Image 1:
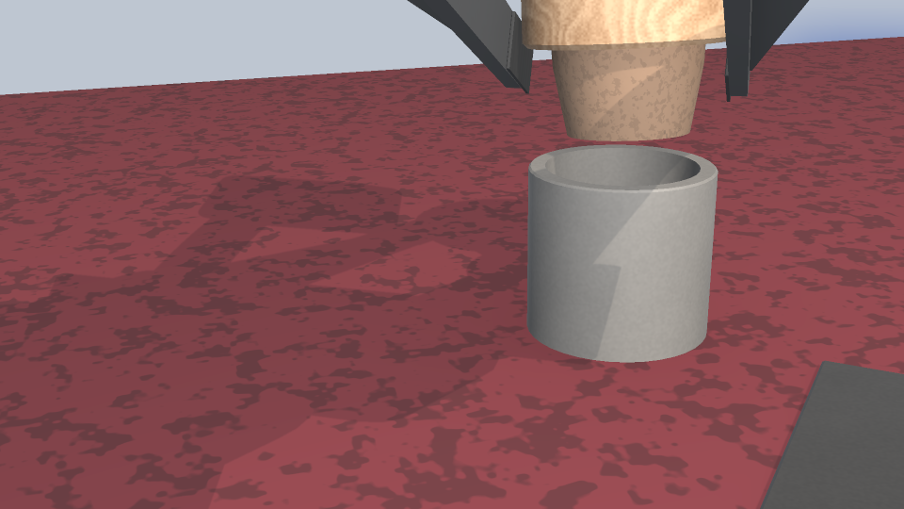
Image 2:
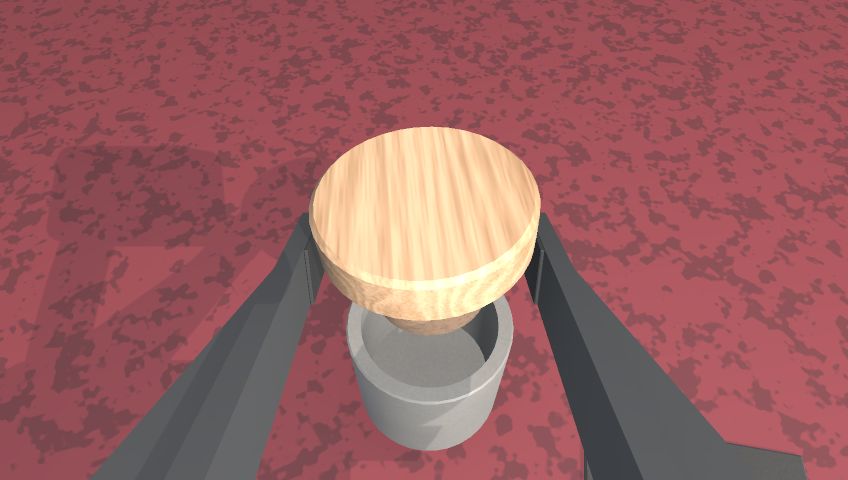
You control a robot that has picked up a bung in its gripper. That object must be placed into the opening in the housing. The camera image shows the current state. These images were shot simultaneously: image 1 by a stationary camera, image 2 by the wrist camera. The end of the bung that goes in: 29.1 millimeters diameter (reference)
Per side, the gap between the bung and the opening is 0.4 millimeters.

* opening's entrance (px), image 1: (622, 165)
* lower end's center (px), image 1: (628, 132)
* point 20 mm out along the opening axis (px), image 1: (626, 62)
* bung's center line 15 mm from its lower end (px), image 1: (627, 55)
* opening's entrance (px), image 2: (429, 321)
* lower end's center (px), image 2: (430, 287)
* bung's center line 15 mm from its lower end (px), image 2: (427, 240)
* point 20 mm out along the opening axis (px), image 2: (430, 270)
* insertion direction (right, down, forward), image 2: [0.00, 0.60, 0.80]
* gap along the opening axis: 5.4 mm
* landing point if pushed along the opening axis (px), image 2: (430, 299)
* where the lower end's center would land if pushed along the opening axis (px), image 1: (626, 159)

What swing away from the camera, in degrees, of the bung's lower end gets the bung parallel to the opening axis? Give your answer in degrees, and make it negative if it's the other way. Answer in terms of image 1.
5

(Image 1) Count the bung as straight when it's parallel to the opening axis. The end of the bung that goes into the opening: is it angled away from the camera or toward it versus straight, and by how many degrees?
Toward the camera, 5°

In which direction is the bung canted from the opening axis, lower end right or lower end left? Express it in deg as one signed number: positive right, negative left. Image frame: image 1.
3

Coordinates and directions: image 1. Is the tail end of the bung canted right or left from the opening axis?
left

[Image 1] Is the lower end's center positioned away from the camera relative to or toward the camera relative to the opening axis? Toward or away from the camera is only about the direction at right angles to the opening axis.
away

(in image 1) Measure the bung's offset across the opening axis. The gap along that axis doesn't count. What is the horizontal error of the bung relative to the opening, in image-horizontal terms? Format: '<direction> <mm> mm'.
right 0.9 mm

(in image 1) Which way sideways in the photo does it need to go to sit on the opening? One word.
left
